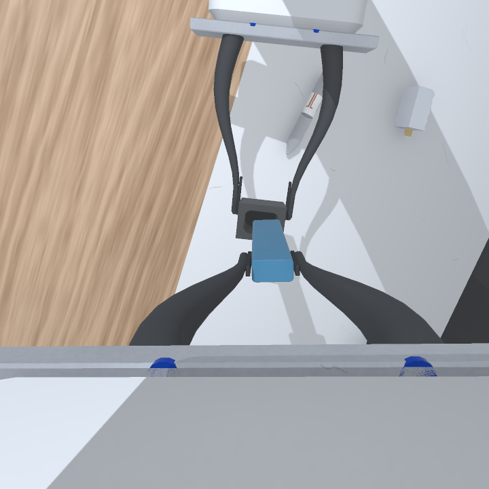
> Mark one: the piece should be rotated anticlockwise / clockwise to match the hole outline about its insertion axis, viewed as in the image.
clockwise
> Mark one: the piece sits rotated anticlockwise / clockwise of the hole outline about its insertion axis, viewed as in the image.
anticlockwise
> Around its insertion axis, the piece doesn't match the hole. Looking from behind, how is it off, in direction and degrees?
Counter-clockwise by 8°
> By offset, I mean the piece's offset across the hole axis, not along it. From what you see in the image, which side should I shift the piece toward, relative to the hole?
The left
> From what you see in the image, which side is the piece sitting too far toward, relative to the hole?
The right
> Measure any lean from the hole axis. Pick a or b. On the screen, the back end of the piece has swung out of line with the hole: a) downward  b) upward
a
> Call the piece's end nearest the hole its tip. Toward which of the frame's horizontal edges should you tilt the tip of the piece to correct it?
Toward the bottom edge
